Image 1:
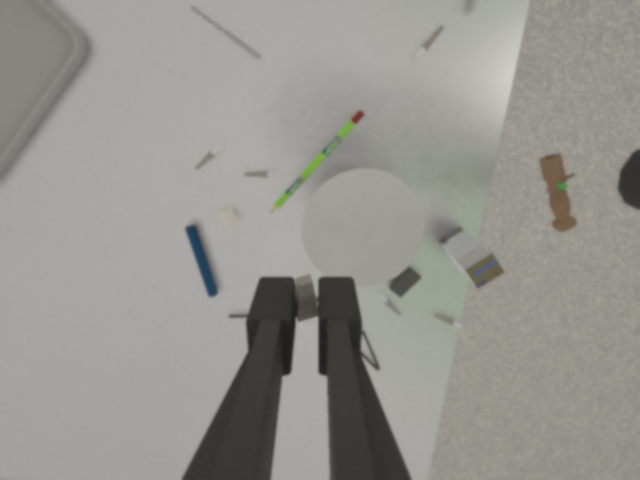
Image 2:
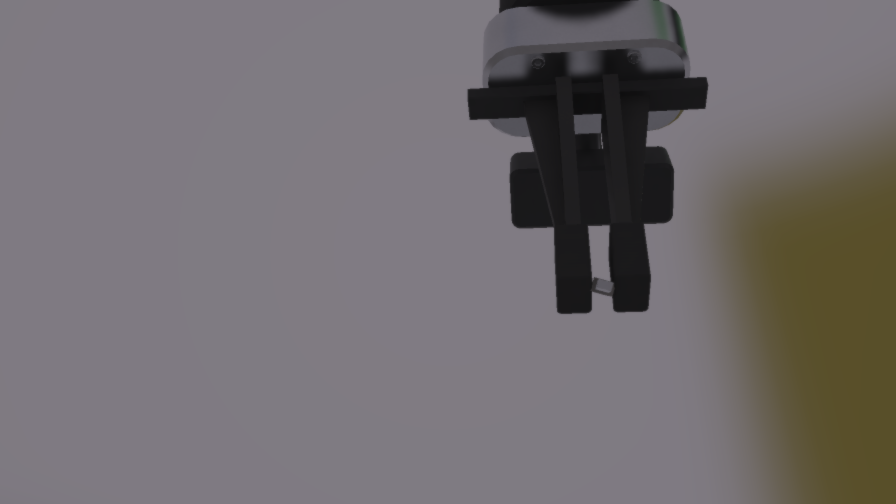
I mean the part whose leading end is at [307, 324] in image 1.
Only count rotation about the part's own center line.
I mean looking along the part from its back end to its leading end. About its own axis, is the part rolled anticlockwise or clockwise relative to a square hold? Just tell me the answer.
anticlockwise

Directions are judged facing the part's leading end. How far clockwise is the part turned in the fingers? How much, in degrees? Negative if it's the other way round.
+18

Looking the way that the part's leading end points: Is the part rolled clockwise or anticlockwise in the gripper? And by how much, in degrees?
anticlockwise, 18°
